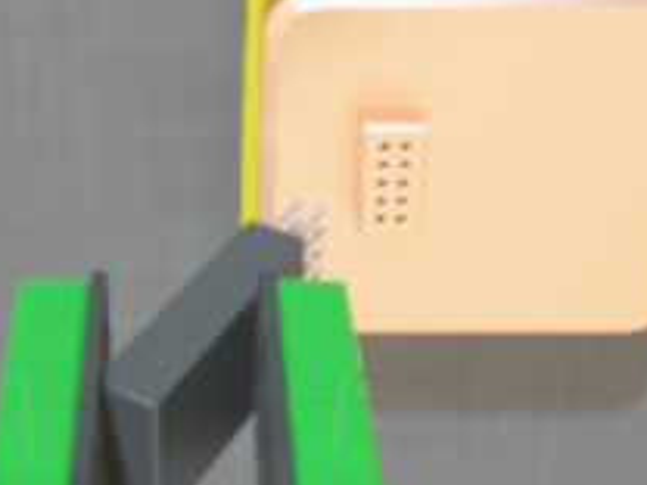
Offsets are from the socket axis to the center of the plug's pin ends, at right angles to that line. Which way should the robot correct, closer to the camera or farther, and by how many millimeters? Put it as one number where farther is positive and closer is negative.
+8.8 mm
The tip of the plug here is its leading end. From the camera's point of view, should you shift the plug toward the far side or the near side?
The far side
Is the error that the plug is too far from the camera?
No
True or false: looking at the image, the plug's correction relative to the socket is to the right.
True
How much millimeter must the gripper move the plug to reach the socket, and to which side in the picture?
10.5 mm to the right
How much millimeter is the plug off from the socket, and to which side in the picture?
10.5 mm to the left
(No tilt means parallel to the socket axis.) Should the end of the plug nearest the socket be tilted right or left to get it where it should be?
left
